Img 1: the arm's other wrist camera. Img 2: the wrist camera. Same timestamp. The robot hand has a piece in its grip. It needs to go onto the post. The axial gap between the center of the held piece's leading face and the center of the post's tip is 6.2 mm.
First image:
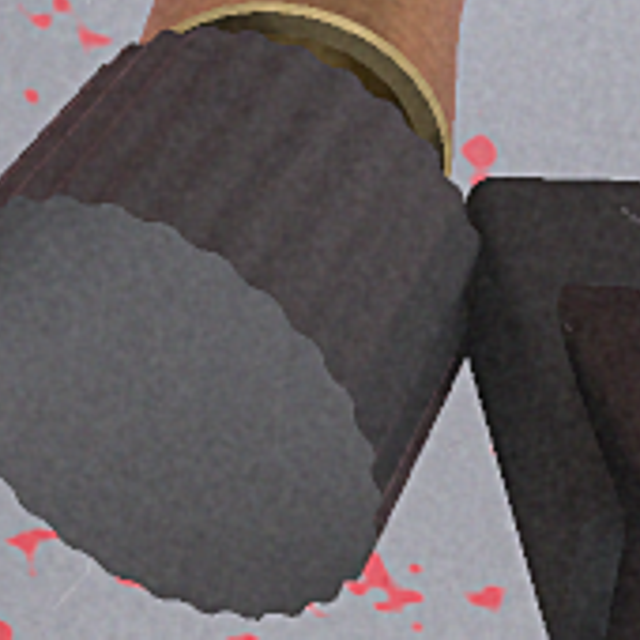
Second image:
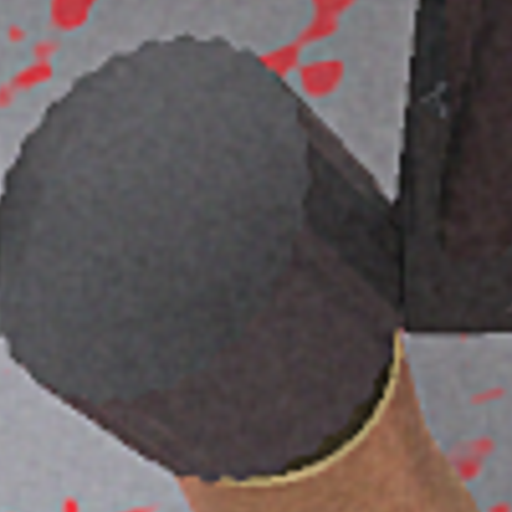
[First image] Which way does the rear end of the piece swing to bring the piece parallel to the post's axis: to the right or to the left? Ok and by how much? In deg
right, 17°
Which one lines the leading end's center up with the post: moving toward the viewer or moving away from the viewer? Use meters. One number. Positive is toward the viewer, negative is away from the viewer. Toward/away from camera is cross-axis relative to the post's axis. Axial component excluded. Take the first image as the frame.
0.0000
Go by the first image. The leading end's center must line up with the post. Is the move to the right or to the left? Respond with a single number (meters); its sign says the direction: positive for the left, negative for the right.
0.0001
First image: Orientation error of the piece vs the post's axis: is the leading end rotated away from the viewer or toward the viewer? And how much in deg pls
toward, 5°
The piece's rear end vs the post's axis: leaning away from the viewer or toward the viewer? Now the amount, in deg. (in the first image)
away, 5°
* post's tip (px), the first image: [279, 152]
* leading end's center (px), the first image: [267, 222]
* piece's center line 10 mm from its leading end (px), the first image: [181, 348]
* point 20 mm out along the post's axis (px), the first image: [226, 414]
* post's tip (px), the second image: [266, 359]
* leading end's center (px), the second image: [250, 313]
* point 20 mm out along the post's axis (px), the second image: [204, 197]
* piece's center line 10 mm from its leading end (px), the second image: [176, 250]
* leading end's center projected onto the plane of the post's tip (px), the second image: [267, 359]
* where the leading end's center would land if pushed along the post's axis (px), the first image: [281, 152]
